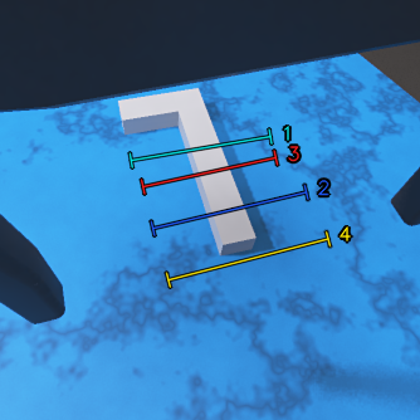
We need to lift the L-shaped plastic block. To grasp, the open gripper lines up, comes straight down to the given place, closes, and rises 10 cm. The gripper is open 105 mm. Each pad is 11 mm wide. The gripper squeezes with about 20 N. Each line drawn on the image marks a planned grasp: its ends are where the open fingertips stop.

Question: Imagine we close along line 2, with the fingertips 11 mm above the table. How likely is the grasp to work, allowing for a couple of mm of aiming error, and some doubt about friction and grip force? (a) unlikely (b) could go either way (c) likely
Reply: c
